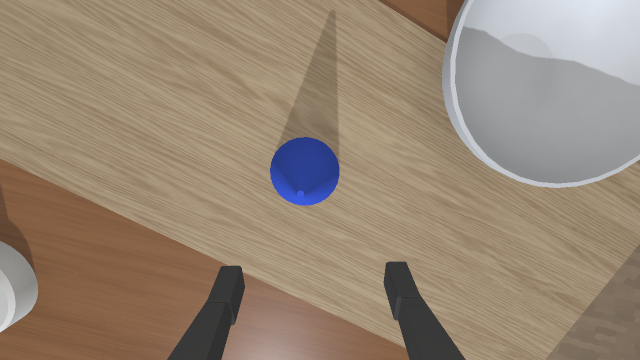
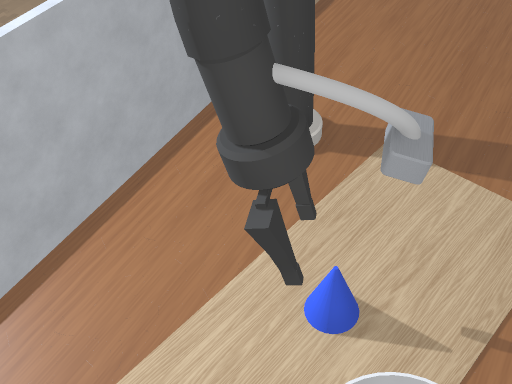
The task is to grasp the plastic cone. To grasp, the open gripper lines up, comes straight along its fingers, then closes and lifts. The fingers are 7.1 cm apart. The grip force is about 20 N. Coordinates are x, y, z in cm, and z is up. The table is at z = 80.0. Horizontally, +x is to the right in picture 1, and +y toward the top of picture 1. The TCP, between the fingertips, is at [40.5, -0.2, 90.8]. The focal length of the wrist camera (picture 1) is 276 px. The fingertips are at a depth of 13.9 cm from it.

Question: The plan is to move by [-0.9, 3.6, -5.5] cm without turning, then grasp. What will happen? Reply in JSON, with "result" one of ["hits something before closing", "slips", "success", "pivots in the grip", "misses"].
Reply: {"result": "success"}

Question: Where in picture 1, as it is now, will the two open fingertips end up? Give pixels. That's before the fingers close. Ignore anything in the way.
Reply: [247, 183] and [353, 181]

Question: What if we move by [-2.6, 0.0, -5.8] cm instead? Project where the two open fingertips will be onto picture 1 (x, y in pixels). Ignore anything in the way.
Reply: [228, 232] and [328, 230]

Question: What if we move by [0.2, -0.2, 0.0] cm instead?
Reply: [247, 280] and [387, 276]

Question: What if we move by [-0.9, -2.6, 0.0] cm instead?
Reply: [229, 321] and [365, 317]

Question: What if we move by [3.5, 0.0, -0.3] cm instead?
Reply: [313, 272] and [449, 269]

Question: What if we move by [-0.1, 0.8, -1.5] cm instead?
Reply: [248, 248] and [376, 245]

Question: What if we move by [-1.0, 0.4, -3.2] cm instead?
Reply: [239, 242] and [355, 239]

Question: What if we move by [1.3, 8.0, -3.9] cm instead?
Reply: [274, 116] and [395, 114]

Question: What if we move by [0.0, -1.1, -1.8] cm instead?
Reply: [252, 277] and [375, 274]
